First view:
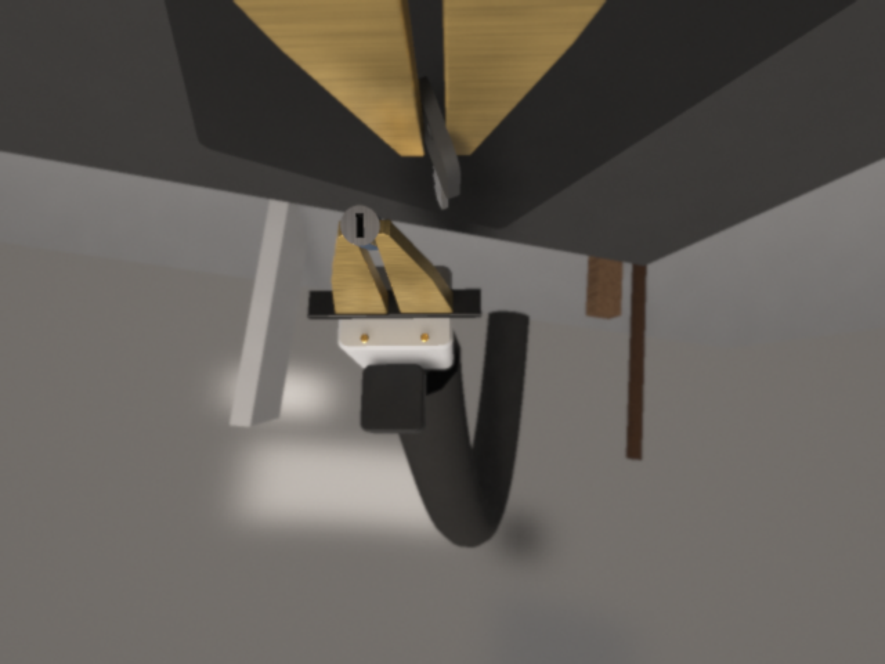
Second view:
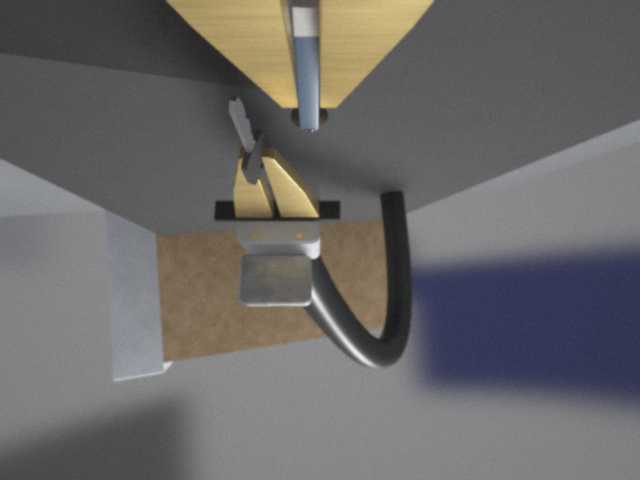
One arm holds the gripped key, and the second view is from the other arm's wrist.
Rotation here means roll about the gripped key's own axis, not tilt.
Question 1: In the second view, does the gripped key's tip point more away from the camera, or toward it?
Toward
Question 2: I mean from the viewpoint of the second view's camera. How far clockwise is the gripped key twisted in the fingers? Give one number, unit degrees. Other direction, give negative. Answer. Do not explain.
20
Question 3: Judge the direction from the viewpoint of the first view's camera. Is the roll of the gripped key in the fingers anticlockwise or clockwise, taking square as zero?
Anticlockwise
